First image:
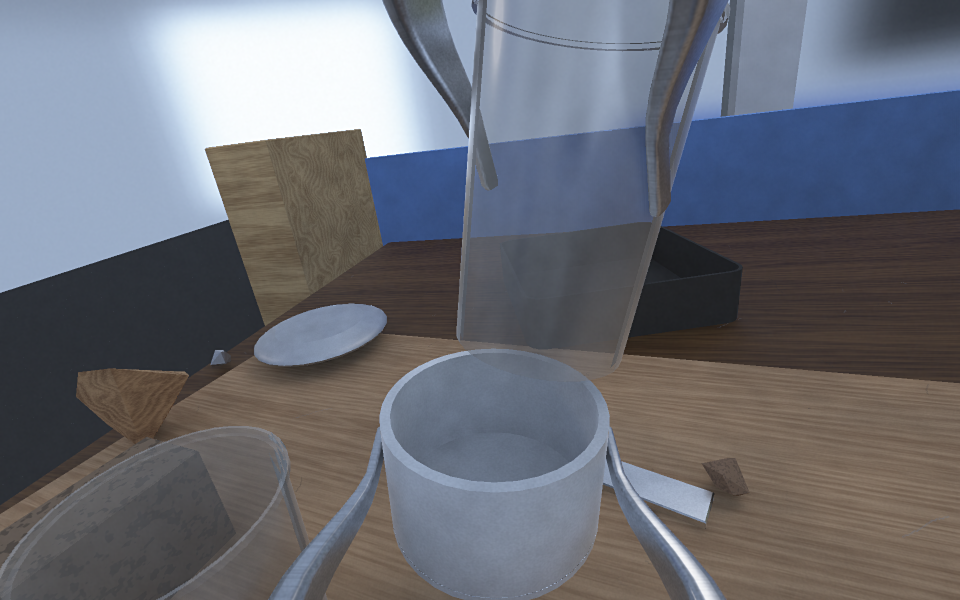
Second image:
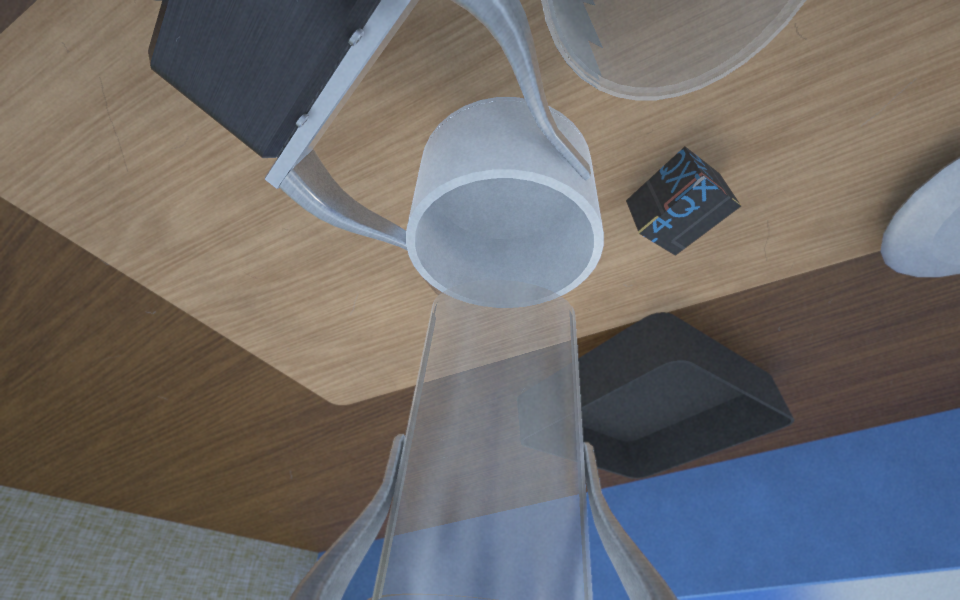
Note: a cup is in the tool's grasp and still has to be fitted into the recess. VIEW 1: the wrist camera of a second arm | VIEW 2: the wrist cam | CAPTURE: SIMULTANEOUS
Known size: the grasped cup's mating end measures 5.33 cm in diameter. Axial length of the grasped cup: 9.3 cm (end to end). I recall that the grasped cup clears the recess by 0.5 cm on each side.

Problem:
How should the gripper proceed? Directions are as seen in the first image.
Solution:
Swing the cup's tail end 7.4 deg left and 4.4 deg to the near side, pivoting on its leading end. Move the cup 13.6 mm left and 15.5 mm to the near side. Then slide it straight in.
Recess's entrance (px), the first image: (493, 403)
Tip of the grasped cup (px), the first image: (537, 339)
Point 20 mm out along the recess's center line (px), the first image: (493, 347)
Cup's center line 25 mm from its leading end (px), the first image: (550, 266)
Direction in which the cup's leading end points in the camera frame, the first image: [-0.12, 0.94, 0.33]
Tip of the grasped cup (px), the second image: (502, 316)
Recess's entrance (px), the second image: (503, 250)
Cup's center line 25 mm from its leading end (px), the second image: (498, 381)
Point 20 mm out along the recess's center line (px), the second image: (502, 295)
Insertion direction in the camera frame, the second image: [0.05, -0.80, 0.60]
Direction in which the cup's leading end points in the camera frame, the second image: [0.09, -0.87, 0.48]
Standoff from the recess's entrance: 14.4 mm
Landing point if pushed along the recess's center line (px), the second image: (503, 287)
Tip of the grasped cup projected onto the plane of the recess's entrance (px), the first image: (536, 377)
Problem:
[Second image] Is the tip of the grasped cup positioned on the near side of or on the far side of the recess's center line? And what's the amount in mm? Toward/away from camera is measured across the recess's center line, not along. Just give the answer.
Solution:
20.6 mm to the far side
